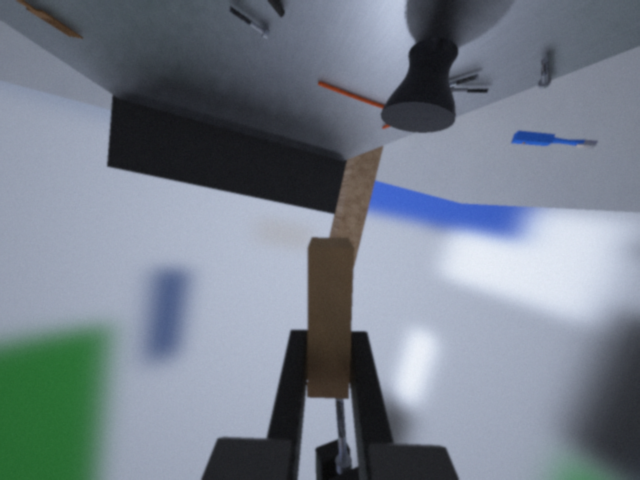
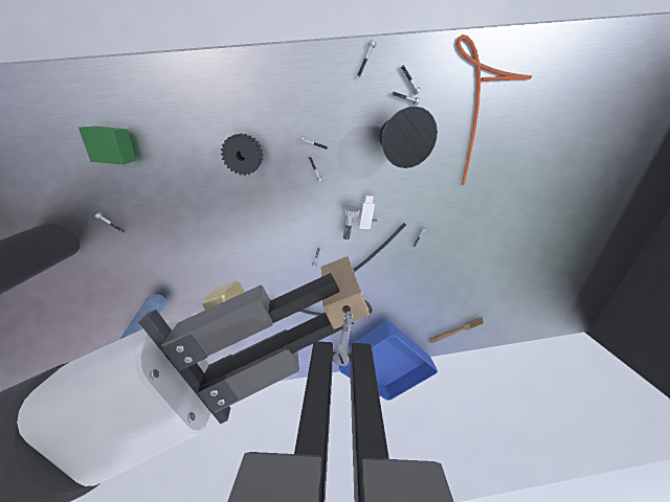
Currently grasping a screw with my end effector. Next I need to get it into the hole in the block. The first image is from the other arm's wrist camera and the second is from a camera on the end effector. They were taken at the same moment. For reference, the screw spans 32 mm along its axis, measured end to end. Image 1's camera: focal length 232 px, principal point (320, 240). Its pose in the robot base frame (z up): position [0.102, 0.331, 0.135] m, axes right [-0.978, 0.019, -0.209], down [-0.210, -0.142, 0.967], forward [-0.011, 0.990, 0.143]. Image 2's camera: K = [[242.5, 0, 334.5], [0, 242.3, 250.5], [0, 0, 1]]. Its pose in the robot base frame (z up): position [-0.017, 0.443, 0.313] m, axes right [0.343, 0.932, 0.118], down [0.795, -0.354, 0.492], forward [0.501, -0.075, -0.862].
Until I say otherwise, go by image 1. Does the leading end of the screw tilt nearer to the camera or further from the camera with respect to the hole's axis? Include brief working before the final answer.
Leading end at (339, 397)
30 mm back along its center line: (344, 464)
If it were straight, that would be at (337, 451)
The difference has a component of 13.5 px nearer to the camera
At about 2.28 px/mm, that's 13.5 / 2.28 = 5.9 mm
Its back end leans asin(5.9 / 30) = 11° that way, so its leading end points further from the camera
Final answer: further

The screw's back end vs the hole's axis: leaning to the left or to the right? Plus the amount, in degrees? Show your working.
Leading end at (339, 397)
30 mm back along its center line: (344, 464)
If it were straight, that would be at (337, 451)
The difference has a component of 6.2 px to the right
At about 2.12 px/mm, that's 6.2 / 2.12 = 2.9 mm
Its back end leans asin(2.9 / 30) = 6° that way, so its leading end points to the left
Final answer: right, 6°

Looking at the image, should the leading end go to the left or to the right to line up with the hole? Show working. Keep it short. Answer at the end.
Leading end at (339, 397), hole at (332, 377)
Gap along the axis ≈ 11.5 mm
Pushed straight in, it lands at (339, 375)
Its miss has a component of 7.9 px to the right
Scale that way ≈ 2.2 px/mm
Offset = 7.9 / 2.2 = 3.6 mm
Final answer: left

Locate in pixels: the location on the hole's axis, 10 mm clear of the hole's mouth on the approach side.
(331, 397)

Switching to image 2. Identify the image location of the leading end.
(348, 314)

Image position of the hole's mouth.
(346, 309)

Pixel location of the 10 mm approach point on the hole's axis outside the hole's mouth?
(348, 319)

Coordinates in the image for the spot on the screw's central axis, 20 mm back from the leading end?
(344, 339)

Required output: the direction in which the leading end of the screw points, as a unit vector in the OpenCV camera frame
[0.15, -0.31, 0.94]

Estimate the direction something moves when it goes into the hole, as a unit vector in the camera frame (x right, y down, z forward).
[-0.07, -0.32, 0.95]

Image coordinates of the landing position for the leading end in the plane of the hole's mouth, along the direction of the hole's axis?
(346, 303)

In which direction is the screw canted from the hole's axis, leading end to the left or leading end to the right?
right

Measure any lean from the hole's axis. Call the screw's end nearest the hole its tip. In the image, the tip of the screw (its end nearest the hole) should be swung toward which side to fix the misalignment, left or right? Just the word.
left
